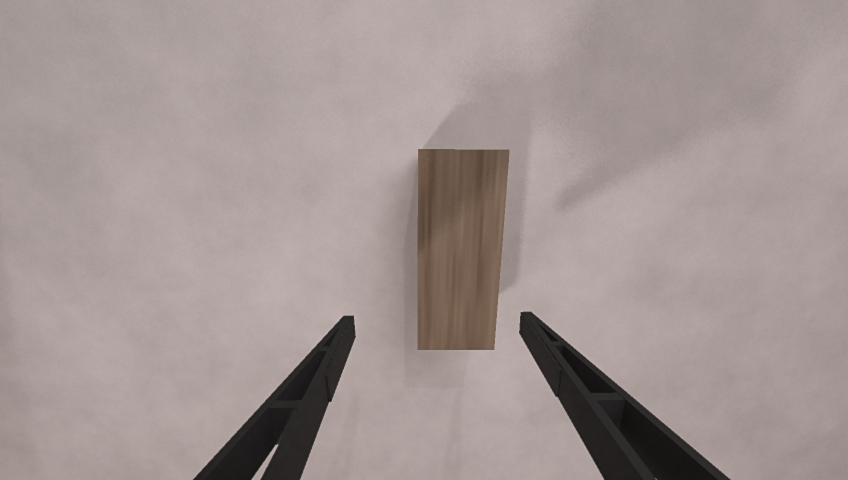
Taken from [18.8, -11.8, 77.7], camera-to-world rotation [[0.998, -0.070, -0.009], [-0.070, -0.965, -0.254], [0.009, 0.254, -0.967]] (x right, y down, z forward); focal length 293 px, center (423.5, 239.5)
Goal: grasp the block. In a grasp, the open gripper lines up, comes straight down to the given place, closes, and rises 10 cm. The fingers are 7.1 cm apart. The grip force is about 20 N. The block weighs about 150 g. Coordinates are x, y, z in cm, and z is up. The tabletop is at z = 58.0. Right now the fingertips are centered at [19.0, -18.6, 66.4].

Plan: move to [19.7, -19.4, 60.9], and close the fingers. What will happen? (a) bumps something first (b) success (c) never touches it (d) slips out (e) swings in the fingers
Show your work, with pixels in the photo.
Open fingertips: [387, 289] and [502, 286]
Their height above the table: 2.9 cm
Way in: clear.
The fingers overlap it by 2.1 cm from their tips.
Width at the pads: 4.4 cm
Once gripped, the pads press on it head-on.
Weight: about 150 g
Center of mass: [454, 245], 2.6 cm horizontally from the middle of where it's gripped
The pads can hold that.
Answer: b

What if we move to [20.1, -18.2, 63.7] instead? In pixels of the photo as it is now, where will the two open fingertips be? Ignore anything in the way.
[385, 290] and [523, 287]

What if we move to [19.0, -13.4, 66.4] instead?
[337, 207] and [521, 203]

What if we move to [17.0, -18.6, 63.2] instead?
[329, 296] and [461, 293]

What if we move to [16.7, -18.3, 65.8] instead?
[304, 316] and [463, 313]

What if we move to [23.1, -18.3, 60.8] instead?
[440, 267] and [556, 265]

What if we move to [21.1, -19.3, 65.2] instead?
[406, 323] and [555, 320]
